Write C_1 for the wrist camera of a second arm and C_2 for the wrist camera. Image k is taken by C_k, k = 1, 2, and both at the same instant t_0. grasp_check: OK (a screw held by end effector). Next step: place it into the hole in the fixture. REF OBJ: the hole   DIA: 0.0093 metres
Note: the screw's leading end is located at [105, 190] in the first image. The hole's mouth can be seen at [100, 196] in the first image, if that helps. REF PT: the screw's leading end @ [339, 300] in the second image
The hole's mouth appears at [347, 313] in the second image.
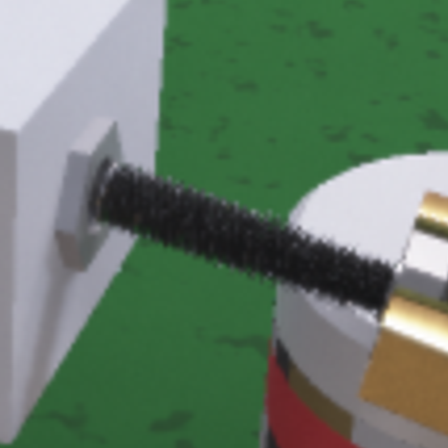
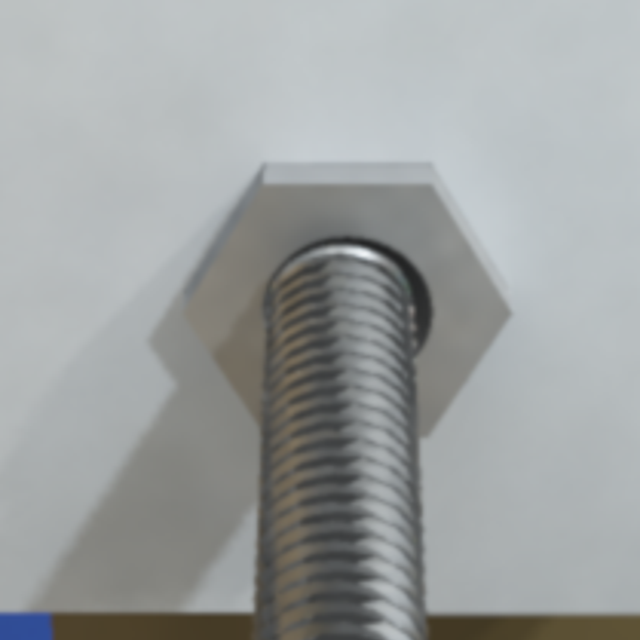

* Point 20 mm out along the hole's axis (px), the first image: [271, 232]
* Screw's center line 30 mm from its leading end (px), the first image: [359, 281]
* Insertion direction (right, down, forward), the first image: [-0.93, -0.18, 0.31]
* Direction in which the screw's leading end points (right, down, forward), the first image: [-0.92, -0.32, 0.23]
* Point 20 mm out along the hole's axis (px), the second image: [347, 520]
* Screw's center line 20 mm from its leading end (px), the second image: [339, 563]
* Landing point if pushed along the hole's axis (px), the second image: [339, 294]
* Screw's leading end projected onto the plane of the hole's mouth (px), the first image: [99, 189]
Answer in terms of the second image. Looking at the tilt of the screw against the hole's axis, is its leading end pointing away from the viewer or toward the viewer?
Toward
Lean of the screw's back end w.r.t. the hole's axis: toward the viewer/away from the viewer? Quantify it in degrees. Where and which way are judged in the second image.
Away, 9 degrees
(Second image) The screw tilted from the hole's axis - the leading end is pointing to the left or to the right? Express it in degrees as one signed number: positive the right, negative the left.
0
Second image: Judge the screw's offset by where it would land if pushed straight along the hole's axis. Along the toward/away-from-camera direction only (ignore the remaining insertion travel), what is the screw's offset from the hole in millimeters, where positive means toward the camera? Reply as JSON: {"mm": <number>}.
{"mm": 1}
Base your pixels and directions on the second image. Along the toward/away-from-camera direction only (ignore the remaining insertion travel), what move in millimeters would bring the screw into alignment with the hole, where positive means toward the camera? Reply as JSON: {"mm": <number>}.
{"mm": -1}
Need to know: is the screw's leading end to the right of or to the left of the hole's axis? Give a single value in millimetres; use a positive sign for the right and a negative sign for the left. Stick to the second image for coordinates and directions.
0
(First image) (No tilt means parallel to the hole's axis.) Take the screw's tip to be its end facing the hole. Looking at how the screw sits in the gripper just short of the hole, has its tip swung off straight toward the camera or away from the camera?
Its tip has swung 5° toward the camera.
